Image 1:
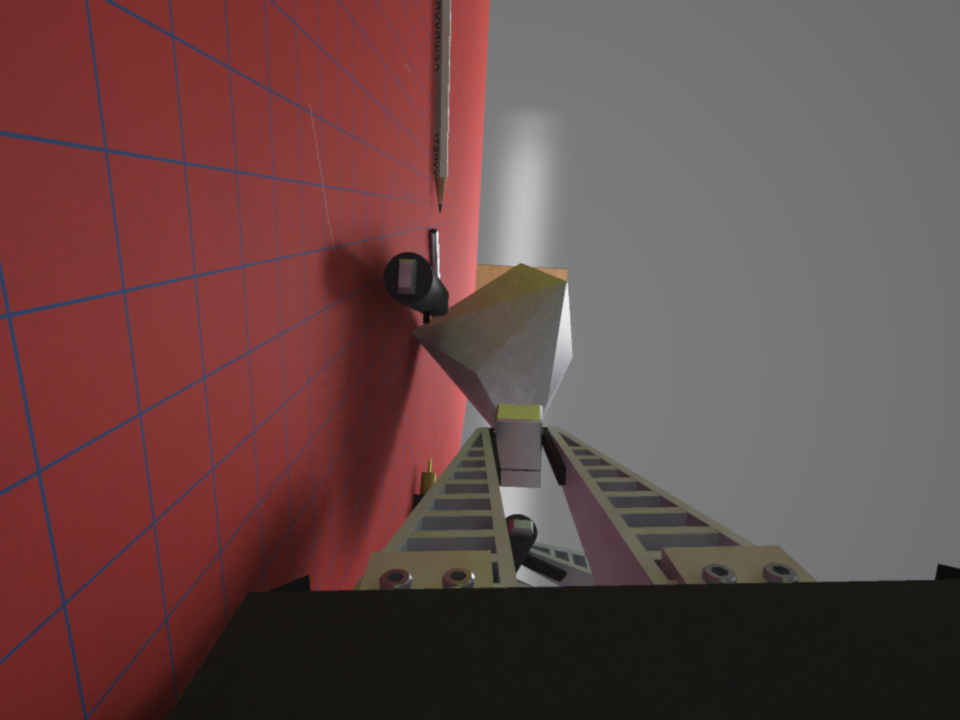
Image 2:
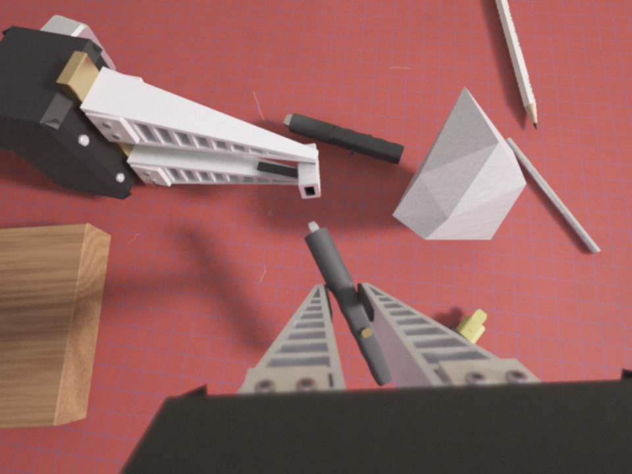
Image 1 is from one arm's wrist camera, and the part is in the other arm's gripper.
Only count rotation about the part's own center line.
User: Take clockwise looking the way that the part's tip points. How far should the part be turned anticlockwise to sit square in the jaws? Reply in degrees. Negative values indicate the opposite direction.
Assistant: 2
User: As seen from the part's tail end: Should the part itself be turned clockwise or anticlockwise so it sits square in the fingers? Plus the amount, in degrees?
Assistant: anticlockwise, 2°
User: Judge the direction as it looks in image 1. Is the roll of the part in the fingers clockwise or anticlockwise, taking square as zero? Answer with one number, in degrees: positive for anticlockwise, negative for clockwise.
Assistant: 2
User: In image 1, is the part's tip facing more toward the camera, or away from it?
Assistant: toward
